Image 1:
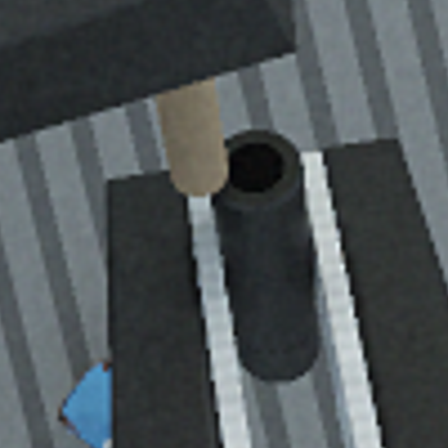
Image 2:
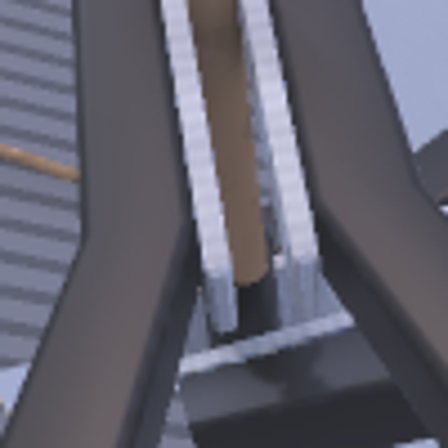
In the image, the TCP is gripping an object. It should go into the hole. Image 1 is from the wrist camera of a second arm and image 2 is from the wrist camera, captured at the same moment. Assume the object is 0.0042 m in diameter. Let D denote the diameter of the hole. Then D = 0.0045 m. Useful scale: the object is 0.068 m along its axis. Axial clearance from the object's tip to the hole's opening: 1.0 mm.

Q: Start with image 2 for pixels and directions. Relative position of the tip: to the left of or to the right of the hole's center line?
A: Right
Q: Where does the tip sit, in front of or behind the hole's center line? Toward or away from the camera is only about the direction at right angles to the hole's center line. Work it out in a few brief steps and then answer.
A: Image 2: tip at x=244, y=266, hole at x=233, y=241
Image 1: tip at x=199, y=172, hole at x=254, y=167
Let g be the gap along the axis, d the offset away from image 2's camera, and s the offset to the right in image 2
s ≈ 0.7 mm
In image 2 it looks -2.3 mm out along the axis: 0.68 g + 0.73 d = -2.3
In image 1 it looks -4.0 mm across the axis (right is positive): 1.0 d - 0.09 s = -4.0
Solving: g = 0.8 mm, d = -3.9 mm
Answer: In front
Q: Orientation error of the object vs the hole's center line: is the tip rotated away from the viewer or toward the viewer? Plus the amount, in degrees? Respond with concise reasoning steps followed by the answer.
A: If it were straight, the object would be seen about 42° from end-on
It's seen about 42° from end-on
Its rear end leans 42 - 42 = 0°
Answer: 0°
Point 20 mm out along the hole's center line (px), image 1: x=232, y=2
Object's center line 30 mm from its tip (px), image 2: x=212, y=13
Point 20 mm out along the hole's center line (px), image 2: x=212, y=81
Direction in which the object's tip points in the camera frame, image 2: [0.14, 0.79, 0.60]
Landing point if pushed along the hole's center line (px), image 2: x=245, y=273
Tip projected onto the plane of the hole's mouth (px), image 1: x=200, y=179
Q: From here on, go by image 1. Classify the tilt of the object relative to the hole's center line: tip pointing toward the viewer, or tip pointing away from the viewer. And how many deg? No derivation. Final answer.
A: 0°
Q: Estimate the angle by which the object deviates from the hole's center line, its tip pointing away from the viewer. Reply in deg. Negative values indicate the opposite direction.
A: 0
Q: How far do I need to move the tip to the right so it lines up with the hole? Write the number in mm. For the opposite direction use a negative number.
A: 4.0
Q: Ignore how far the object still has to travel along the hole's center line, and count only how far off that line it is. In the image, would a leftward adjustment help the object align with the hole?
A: No
